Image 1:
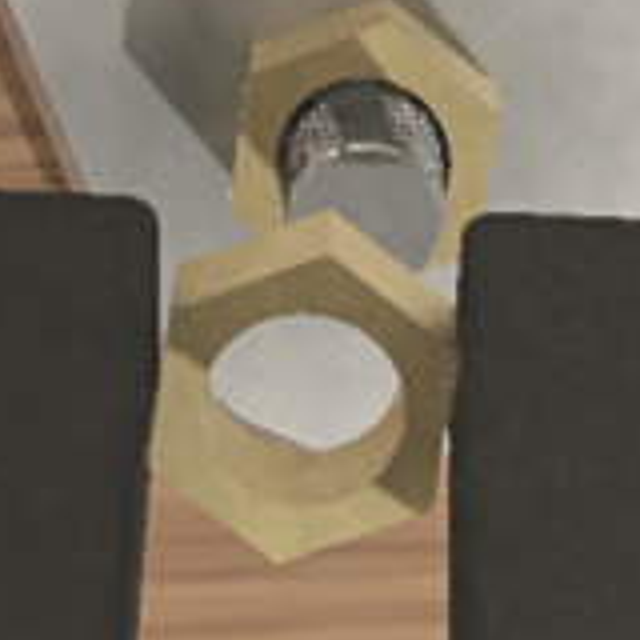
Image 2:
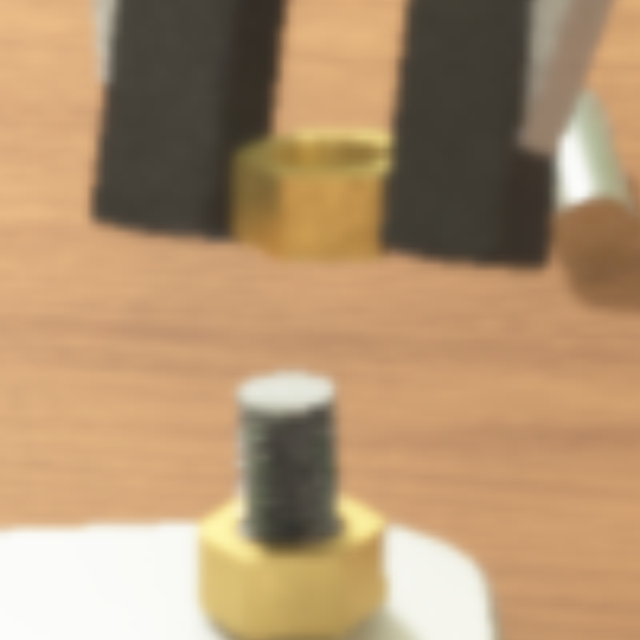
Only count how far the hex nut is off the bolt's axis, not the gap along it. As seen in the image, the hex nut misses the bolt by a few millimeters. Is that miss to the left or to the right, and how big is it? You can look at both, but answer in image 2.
To the right, 3 mm

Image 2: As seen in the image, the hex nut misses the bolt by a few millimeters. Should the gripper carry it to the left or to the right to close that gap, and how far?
To the left, 3 mm

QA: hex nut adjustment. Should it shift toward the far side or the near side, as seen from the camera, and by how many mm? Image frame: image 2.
Near side, 2 mm
